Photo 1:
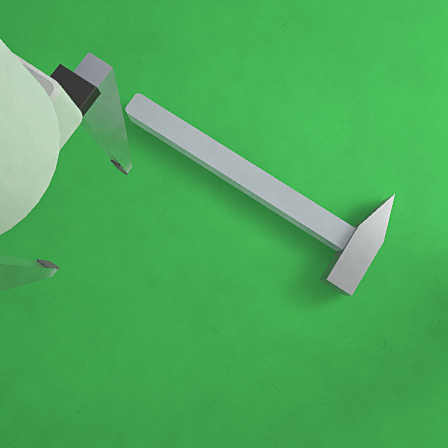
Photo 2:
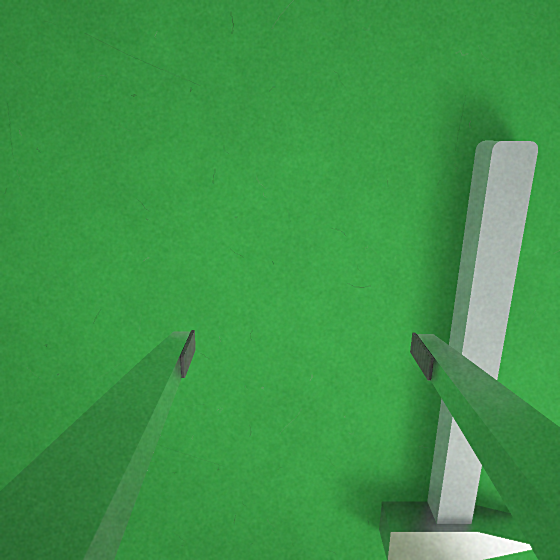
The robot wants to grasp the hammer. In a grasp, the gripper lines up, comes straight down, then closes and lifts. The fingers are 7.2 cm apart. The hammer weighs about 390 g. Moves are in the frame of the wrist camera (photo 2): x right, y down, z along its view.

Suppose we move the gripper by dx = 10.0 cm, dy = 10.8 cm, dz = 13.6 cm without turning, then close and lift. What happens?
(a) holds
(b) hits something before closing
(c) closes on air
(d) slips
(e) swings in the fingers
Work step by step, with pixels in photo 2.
Open fingertips: [392, 480] and [504, 481]
Their height above the table: 0.5 cm
Way in: clear.
The fingers overlap it by 1.3 cm from their tips.
Width at the pads: 2.1 cm
Once gripped, the pads press on it head-on.
Weight: about 390 g
Center of mass: [446, 508], 1.5 cm horizontally from the middle of where it's gripped
The pads can hold that.
Answer: a

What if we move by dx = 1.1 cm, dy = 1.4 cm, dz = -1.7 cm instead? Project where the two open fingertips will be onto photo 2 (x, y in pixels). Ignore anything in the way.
[222, 394] and [466, 396]

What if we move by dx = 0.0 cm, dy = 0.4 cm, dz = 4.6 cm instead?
[215, 335] and [379, 337]
